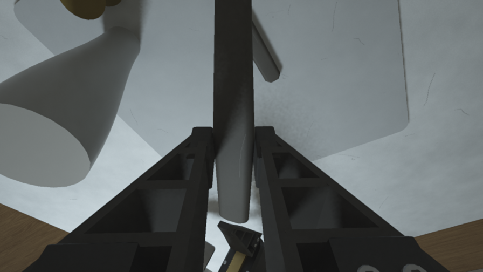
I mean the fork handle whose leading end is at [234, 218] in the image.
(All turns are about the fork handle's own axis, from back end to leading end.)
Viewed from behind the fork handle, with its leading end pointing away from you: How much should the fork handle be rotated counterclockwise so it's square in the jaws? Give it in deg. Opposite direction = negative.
18
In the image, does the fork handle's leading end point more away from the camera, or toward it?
away
